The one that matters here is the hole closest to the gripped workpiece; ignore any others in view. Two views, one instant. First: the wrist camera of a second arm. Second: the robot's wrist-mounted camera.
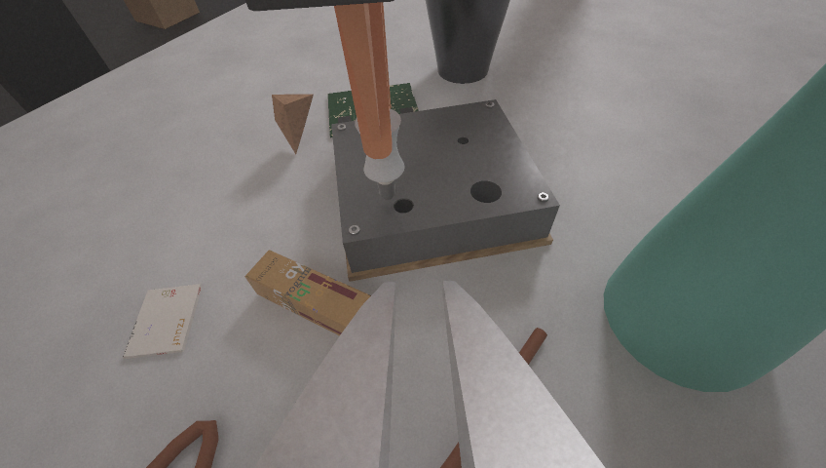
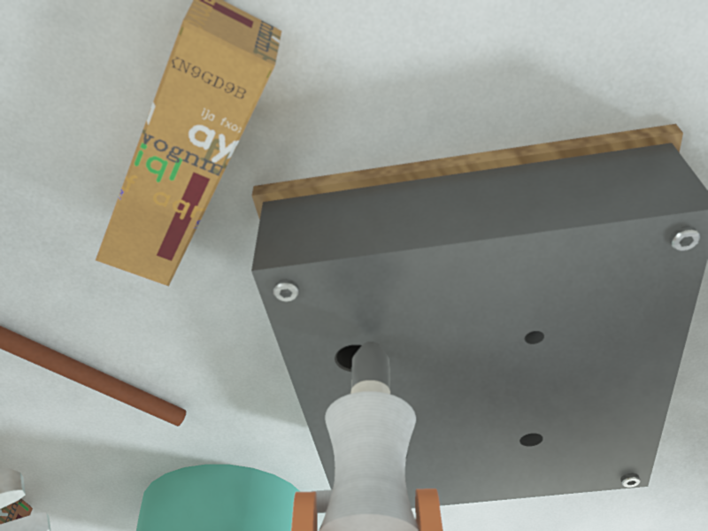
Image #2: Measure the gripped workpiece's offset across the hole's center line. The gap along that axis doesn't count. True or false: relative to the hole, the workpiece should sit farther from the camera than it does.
True
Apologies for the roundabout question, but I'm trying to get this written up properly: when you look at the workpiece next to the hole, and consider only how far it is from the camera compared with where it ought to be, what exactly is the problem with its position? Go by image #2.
It's too close to the camera
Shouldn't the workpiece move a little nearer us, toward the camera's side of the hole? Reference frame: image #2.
No
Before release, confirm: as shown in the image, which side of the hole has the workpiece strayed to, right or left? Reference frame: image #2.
Right
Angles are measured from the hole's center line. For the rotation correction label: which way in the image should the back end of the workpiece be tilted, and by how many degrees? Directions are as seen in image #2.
Right, 2°
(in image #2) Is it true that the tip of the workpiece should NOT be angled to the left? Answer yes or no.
no
